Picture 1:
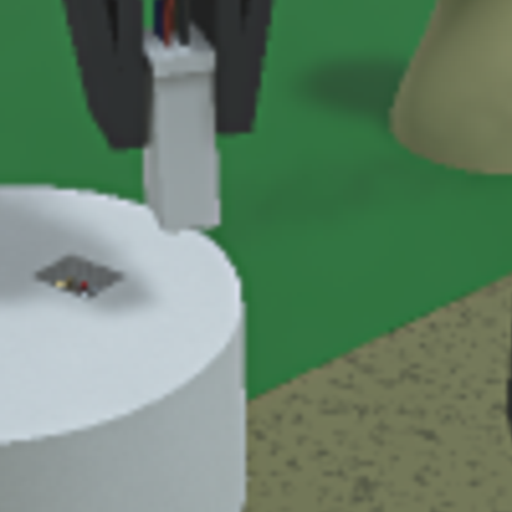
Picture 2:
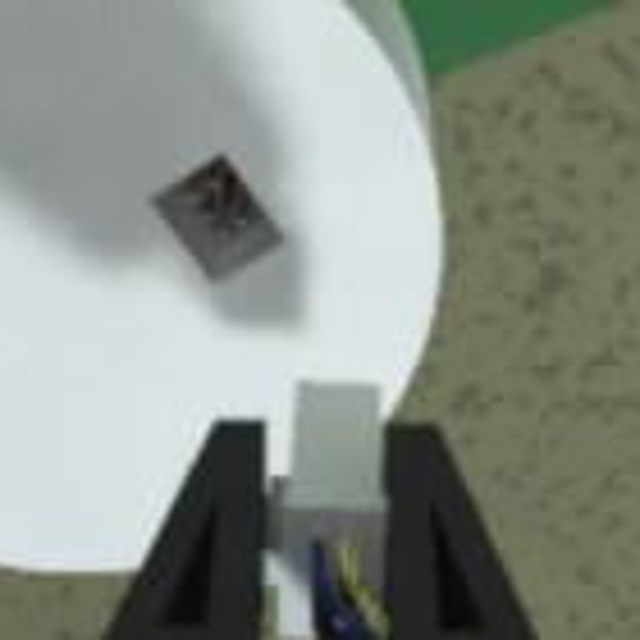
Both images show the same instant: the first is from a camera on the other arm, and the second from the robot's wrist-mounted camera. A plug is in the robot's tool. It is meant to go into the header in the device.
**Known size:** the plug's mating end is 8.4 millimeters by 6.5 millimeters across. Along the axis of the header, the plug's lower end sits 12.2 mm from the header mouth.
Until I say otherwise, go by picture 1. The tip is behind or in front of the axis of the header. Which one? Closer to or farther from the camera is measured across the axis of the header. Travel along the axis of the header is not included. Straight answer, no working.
in front
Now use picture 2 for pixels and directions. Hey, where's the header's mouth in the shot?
(218,220)
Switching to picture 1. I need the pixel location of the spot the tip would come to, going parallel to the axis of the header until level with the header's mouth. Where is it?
(186,312)
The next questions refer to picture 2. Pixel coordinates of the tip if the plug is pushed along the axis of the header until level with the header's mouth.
(337,358)
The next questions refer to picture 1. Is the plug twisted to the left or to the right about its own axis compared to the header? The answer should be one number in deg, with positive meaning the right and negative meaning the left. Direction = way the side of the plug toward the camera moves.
-36
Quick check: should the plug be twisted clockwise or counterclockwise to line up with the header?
counterclockwise
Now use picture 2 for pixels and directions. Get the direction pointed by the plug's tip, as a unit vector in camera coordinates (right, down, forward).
[0.03, -0.27, 0.96]
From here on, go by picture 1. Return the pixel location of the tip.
(182,215)
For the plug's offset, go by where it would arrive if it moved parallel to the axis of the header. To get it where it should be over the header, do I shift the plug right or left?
left
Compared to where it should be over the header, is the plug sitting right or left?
right
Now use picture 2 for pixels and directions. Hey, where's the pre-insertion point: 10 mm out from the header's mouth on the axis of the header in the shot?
(210,271)
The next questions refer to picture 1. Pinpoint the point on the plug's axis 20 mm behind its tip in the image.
(172,49)
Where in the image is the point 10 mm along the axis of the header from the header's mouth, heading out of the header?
(74,199)
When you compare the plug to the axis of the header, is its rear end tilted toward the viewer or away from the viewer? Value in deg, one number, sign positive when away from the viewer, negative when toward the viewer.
1
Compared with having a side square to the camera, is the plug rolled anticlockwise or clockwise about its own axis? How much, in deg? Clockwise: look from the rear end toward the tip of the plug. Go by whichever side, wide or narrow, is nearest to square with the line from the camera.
Unclear from this view: somewhere between 4° clockwise and 28° anticlockwise. A closer look or another angle would help.
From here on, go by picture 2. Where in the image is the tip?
(337,430)
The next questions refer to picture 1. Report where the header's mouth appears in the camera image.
(78,276)
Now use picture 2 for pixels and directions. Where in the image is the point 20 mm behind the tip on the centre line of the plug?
(331,566)
